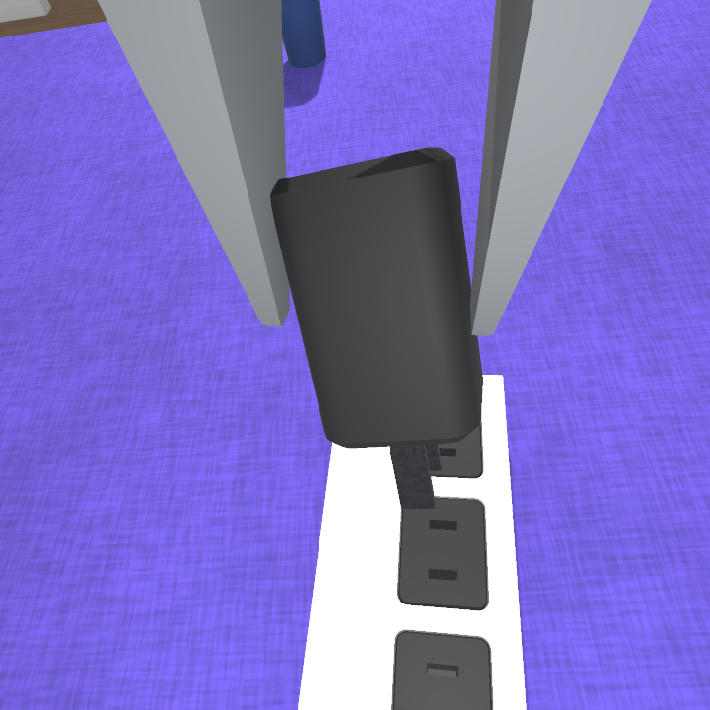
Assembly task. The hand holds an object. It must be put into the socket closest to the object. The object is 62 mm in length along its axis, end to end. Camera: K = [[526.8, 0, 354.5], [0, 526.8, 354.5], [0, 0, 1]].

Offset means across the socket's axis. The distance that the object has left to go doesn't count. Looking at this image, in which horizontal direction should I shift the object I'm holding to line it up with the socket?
To the right.
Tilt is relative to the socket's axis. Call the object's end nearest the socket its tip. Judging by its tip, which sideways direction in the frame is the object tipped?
Right
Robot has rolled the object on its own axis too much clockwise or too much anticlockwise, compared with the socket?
clockwise
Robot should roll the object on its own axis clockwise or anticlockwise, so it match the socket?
anticlockwise
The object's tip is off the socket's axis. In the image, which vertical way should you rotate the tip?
Up
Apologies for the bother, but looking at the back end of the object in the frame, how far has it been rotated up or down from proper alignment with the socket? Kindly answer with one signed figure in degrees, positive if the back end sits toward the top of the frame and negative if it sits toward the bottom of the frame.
+36°
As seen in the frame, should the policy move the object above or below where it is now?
Below
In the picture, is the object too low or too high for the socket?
It's too high in the picture.
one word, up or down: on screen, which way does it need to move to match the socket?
down
